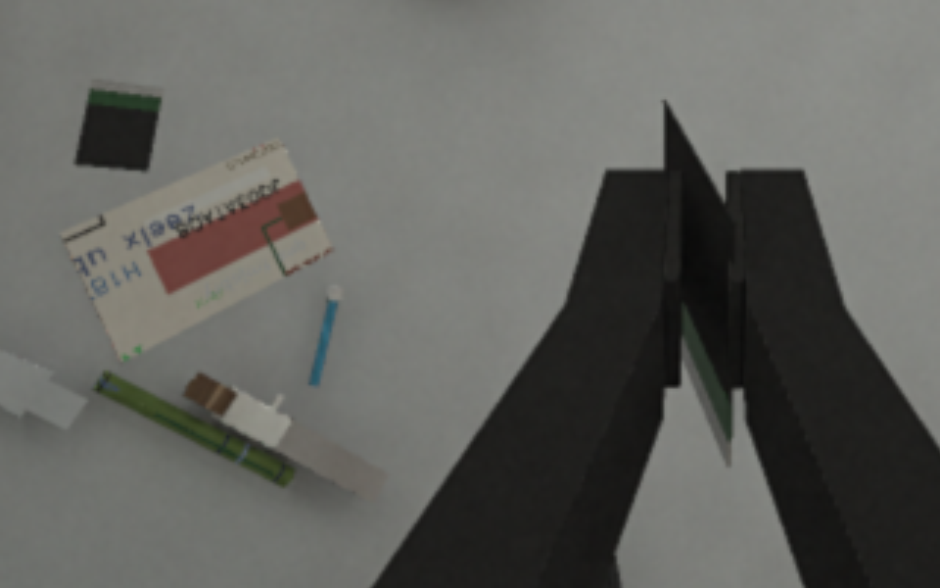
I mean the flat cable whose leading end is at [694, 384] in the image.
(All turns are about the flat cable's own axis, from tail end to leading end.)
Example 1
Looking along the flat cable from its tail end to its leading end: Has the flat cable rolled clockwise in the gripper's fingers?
no
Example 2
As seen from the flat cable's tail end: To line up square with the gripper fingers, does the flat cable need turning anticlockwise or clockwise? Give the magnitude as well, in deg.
18.5° clockwise
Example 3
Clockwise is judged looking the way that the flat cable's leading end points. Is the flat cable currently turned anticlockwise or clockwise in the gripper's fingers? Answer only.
anticlockwise
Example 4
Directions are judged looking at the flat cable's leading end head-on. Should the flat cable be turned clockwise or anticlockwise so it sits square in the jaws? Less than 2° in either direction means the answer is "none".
anticlockwise
